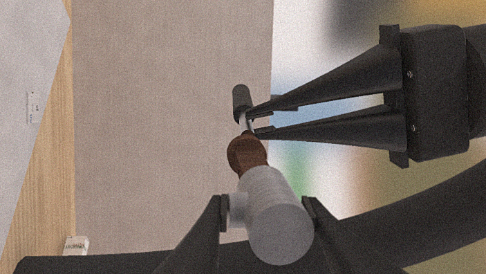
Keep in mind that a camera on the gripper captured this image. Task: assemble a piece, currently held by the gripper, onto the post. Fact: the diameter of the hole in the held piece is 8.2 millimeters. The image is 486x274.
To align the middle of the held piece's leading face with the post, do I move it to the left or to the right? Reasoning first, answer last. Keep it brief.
Leading end at x=245, y=152, post at x=247, y=136
Gap along the axis ≈ 25.5 mm
Pushed straight on, it lands at x=243, y=138
Its miss has a component of 4.3 px to the left
Scale that way ≈ 1.78 px/mm
Offset = 4.3 / 1.78 = 2.4 mm
Answer: right
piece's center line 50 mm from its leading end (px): x=262, y=190
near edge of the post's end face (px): x=246, y=129
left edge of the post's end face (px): x=240, y=137
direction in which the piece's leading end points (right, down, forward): [-0.13, -0.18, 0.98]
